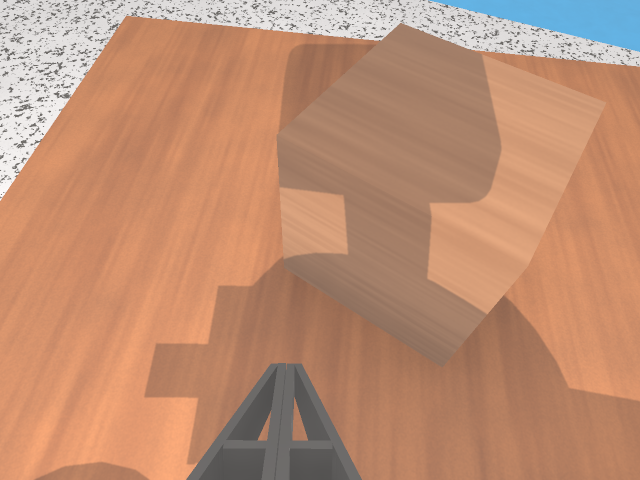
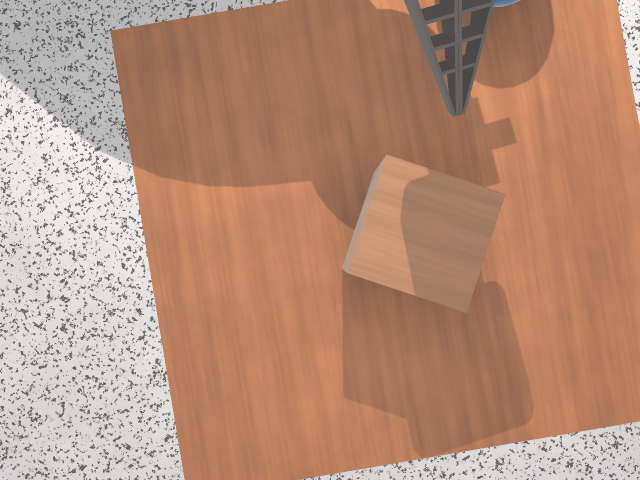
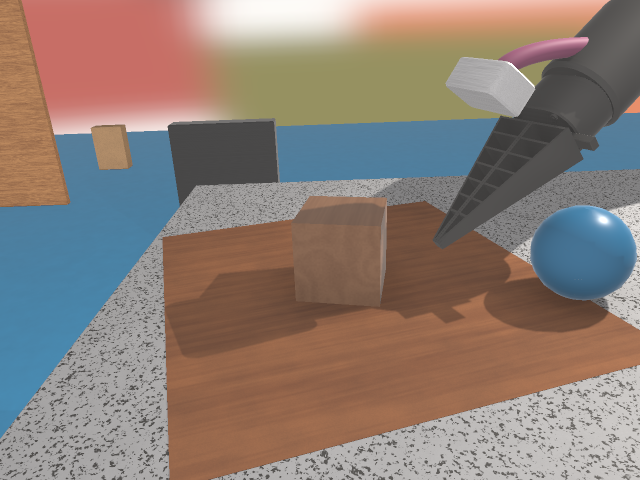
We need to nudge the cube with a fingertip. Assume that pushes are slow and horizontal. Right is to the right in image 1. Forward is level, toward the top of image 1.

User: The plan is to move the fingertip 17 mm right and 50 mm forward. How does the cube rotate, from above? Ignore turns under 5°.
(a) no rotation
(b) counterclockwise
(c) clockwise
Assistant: c

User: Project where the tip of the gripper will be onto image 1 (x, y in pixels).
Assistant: [351, 208]

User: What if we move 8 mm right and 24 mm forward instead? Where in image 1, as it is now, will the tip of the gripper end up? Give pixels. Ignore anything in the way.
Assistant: [322, 287]
